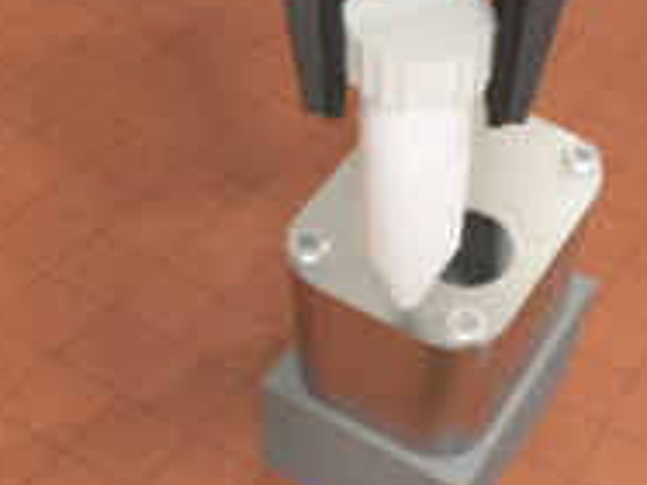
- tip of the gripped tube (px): (406, 299)
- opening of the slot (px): (465, 247)
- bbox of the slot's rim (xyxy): [415, 209, 514, 286]
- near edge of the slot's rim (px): (461, 286)
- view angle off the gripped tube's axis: 45°
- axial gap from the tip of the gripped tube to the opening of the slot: 4 mm
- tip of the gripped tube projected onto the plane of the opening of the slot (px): (405, 313)
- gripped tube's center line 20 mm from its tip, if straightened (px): (412, 208)
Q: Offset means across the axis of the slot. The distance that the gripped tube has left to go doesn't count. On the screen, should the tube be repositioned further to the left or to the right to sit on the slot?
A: It should be repositioned further to the right.
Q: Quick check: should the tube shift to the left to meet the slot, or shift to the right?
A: It should shift to the right.
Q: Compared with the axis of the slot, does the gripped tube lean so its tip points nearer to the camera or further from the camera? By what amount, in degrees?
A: 7° nearer
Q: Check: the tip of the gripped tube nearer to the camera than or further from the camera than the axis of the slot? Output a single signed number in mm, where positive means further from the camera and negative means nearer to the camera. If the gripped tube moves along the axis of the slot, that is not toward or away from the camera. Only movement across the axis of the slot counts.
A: -15
